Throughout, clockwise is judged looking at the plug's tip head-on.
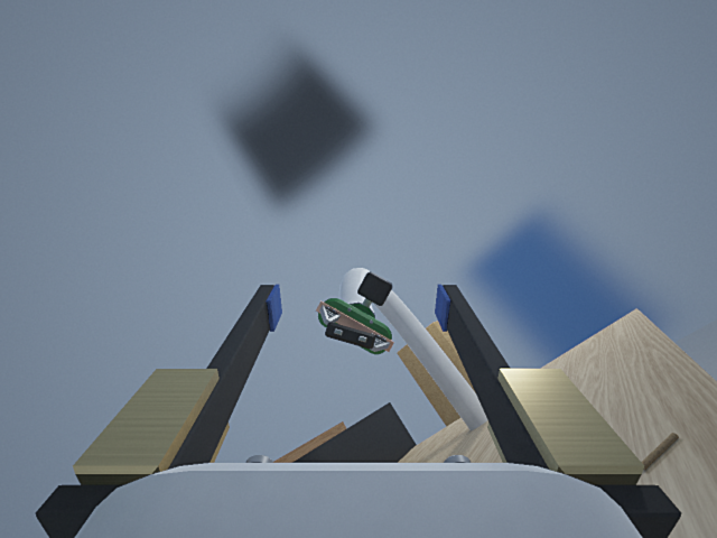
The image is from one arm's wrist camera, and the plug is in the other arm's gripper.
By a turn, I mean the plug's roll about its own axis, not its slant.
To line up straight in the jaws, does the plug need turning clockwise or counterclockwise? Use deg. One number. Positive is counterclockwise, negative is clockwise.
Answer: -13.3

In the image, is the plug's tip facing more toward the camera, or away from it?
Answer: Toward
